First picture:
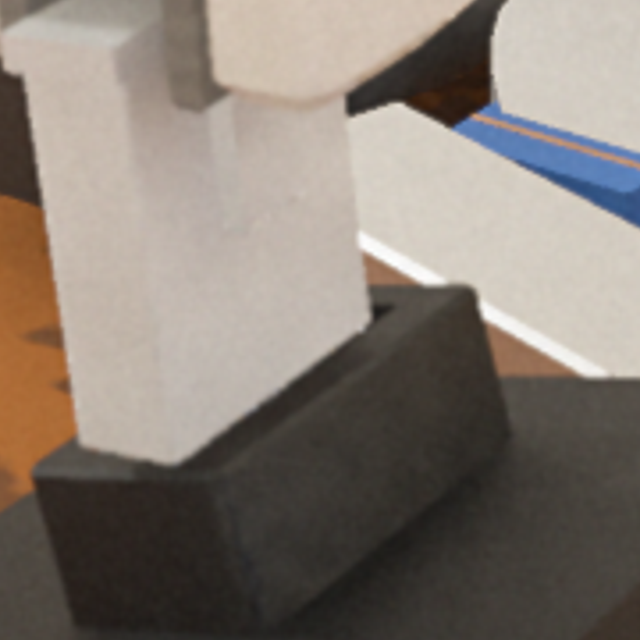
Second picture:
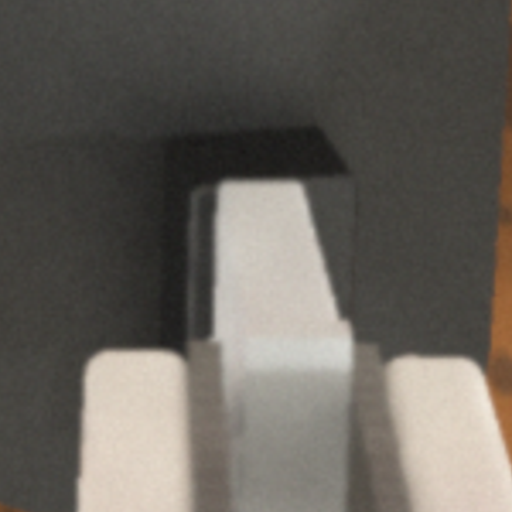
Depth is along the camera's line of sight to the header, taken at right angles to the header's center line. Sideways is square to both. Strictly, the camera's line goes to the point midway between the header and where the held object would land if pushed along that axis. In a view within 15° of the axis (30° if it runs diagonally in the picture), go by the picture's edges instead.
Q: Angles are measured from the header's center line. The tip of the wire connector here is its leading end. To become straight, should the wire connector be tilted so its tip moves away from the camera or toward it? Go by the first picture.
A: It should be tilted so its tip moves toward the camera.
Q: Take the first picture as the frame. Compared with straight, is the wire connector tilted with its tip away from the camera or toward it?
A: It's tilted with its tip away from the camera.
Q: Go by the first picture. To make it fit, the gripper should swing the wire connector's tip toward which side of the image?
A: Right
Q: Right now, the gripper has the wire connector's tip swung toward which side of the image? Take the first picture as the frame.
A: Left
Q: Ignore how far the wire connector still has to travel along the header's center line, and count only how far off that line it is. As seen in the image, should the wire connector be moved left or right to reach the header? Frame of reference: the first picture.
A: Right
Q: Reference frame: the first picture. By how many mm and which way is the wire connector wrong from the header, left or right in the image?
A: 2 mm left
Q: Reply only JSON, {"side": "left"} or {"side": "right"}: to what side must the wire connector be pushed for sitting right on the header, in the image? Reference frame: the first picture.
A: {"side": "right"}
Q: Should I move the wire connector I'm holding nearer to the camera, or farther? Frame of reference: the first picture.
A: I should move it farther.
